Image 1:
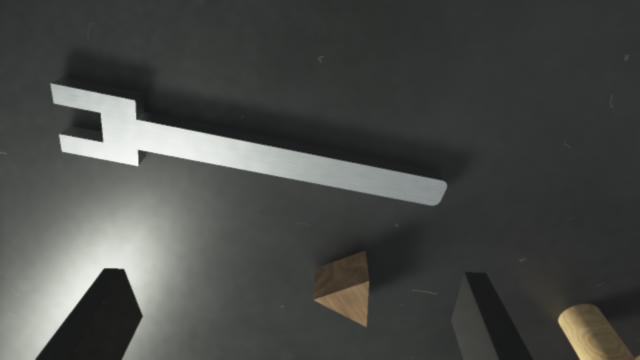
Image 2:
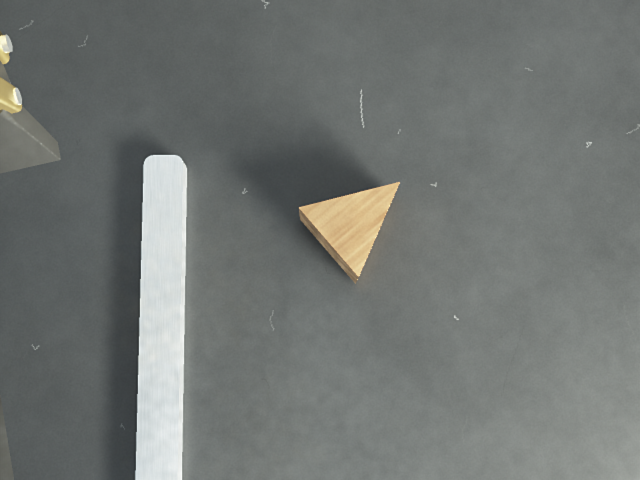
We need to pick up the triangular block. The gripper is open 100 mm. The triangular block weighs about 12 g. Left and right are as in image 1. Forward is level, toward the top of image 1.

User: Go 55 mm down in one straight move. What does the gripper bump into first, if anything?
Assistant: Nothing
